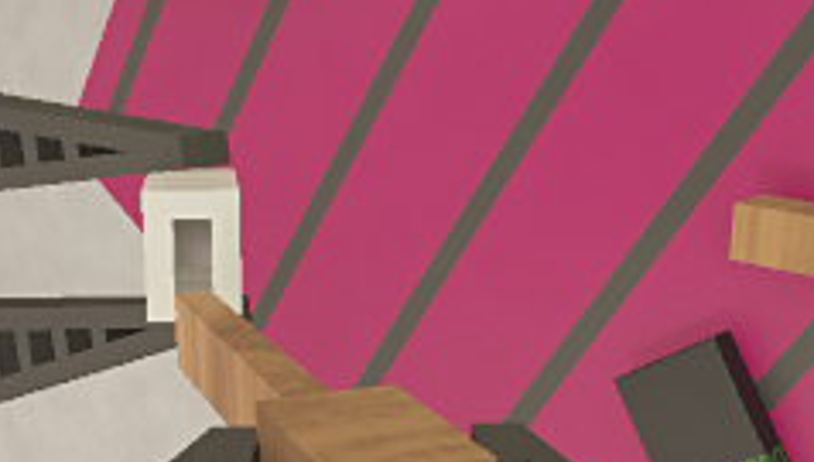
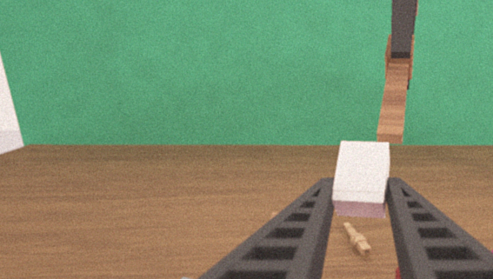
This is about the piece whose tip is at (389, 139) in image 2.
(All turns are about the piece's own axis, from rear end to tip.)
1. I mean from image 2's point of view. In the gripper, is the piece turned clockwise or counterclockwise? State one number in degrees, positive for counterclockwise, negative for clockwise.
0

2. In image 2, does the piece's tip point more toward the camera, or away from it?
toward
